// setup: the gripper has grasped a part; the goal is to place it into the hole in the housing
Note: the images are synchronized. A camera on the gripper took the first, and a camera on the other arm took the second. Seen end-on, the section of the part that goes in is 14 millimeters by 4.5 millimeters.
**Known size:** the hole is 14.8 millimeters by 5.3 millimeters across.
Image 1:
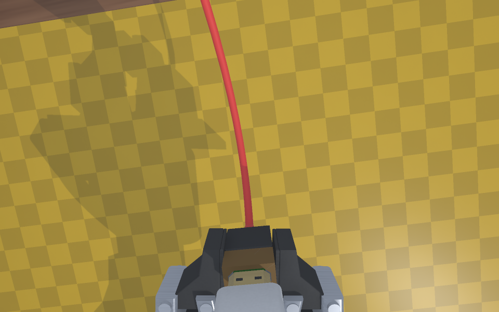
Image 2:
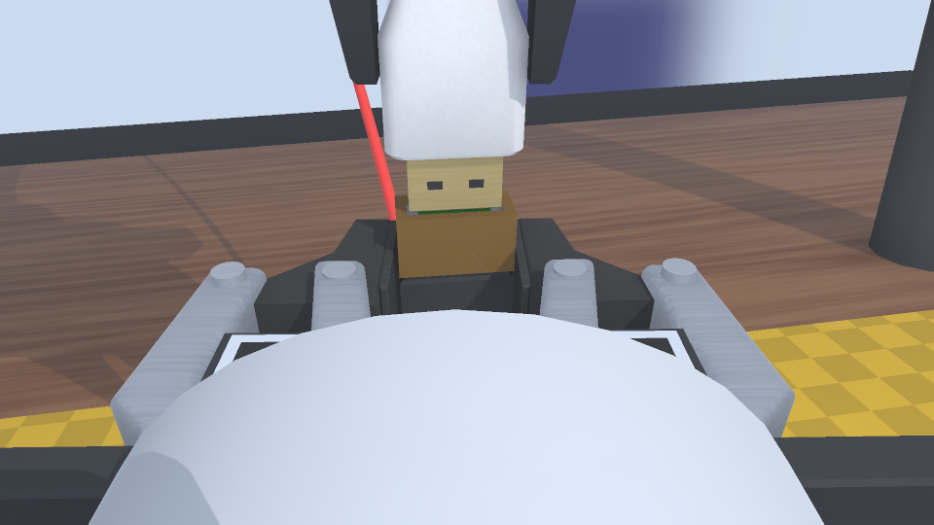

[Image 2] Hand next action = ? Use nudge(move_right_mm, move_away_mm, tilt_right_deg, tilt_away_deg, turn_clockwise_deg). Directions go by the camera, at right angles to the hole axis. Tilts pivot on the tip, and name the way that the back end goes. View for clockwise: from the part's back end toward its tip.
nudge(0.0, -0.1, 0, 0, 0)
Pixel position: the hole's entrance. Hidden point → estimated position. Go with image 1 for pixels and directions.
[249, 276]
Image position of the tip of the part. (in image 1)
[249, 276]
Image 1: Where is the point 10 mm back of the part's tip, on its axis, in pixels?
[249, 297]
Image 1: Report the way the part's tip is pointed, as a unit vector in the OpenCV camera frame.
[0.00, -0.24, 0.97]
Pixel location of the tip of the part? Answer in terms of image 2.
[454, 203]
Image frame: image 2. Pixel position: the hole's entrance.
[454, 205]
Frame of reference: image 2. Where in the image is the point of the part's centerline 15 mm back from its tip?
[453, 108]
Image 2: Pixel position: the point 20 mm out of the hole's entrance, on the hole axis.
[453, 74]
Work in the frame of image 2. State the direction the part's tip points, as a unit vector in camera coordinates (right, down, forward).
[0.00, 0.85, 0.52]
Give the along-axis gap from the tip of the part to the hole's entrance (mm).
0 mm
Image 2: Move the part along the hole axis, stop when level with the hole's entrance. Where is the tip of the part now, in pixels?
[454, 204]
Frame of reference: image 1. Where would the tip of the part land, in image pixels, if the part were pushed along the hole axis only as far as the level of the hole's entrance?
[249, 275]
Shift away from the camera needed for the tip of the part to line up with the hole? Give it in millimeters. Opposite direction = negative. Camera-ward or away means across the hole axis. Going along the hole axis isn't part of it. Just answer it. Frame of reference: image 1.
0
